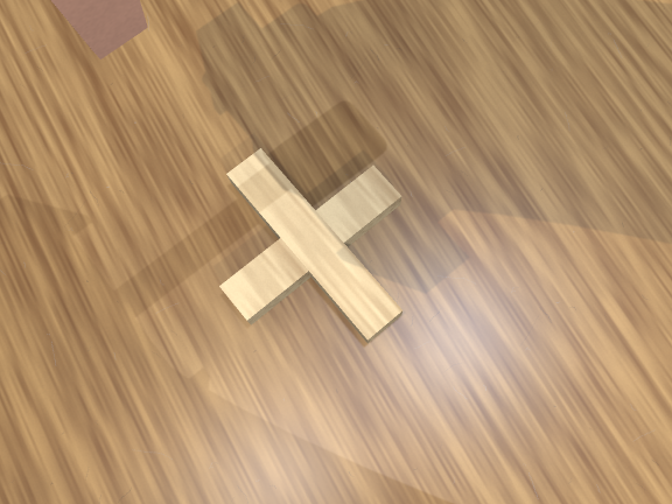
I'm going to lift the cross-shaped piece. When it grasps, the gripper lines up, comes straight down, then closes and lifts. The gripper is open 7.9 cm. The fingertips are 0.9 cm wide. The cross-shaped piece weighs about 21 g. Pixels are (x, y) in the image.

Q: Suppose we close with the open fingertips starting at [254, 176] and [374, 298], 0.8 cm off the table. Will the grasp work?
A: No
